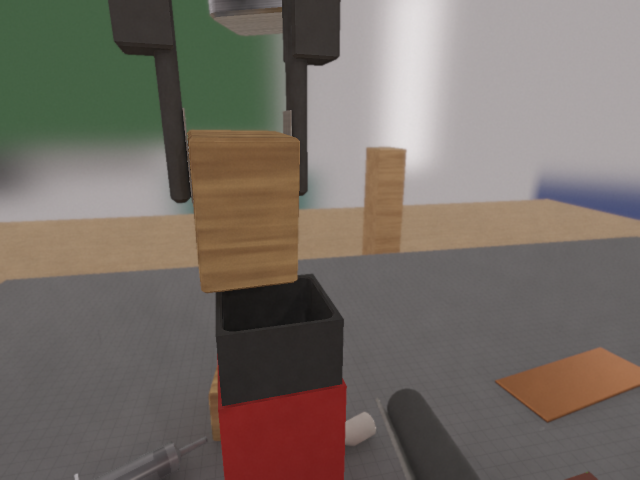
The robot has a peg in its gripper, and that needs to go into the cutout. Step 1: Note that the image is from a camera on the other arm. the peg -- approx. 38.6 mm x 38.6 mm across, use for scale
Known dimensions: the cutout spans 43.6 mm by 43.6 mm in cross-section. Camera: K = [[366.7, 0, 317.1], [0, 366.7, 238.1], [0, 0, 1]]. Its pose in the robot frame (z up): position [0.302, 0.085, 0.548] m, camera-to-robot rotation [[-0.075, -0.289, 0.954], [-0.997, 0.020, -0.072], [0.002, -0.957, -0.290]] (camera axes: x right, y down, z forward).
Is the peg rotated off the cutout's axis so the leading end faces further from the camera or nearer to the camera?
further
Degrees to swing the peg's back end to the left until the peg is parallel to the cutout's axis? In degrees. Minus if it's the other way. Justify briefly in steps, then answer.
Leading end at (244, 269)
50 mm back along its center line: (240, 154)
If it were straight, that would be at (237, 154)
The difference has a component of 3.0 px to the right
At about 2.55 px/mm, that's 3.0 / 2.55 = 1.2 mm
Its back end leans asin(1.2 / 50) = 1° that way, so its leading end points to the left
Answer: 1
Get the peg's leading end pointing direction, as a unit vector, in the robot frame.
[0.06, 0.03, -1.00]
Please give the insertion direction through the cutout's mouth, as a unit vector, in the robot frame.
[0.00, 0.00, -1.00]
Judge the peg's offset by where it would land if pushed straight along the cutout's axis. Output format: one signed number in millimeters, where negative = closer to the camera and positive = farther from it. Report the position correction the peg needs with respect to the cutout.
-8.2
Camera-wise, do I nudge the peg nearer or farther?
nearer
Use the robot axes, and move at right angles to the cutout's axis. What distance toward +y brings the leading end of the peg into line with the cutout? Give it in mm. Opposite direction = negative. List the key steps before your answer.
Move to the right ≈ 11.6 mm, along [0.10, -1.00, 0.00]
Move further from the camera ≈ -8.2 mm, along [1.00, 0.10, 0.00]
y: 11.6 × -1.0 + -8.2 × 0.1 = -12.4 mm
Answer: -12.4
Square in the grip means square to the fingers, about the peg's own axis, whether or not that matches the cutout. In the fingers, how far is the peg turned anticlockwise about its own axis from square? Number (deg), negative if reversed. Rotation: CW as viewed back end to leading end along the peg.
0
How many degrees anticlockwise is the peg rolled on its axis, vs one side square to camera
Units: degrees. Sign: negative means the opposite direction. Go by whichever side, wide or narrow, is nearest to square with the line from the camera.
8
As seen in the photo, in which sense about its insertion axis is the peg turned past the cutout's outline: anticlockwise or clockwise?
anticlockwise
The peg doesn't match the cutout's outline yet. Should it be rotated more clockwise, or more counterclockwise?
It should be rotated more clockwise.
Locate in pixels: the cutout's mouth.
(273, 299)
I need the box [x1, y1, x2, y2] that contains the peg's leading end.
[200, 250, 295, 293]
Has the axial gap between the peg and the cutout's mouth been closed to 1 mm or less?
no
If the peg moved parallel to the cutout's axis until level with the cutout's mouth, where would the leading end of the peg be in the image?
(246, 293)
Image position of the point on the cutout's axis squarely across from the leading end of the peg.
(272, 274)
